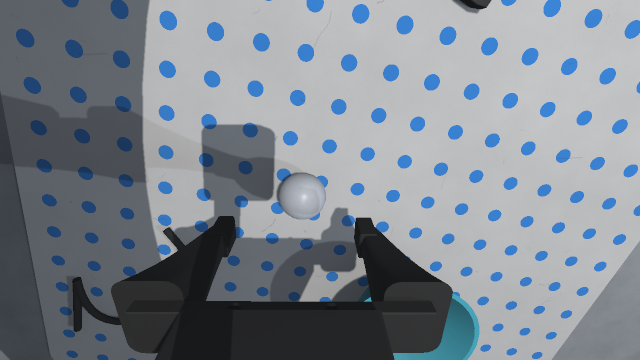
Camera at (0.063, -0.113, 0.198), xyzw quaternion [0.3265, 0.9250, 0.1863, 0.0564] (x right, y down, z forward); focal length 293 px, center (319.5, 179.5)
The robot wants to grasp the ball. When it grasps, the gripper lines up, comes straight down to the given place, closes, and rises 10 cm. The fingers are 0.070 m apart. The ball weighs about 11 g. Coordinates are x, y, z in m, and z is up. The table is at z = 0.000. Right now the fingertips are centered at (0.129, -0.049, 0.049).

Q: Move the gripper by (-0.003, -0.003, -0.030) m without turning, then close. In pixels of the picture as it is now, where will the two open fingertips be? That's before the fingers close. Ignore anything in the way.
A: (247, 198) and (350, 199)

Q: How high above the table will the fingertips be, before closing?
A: 0.018 m

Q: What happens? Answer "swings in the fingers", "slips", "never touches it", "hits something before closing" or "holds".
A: holds
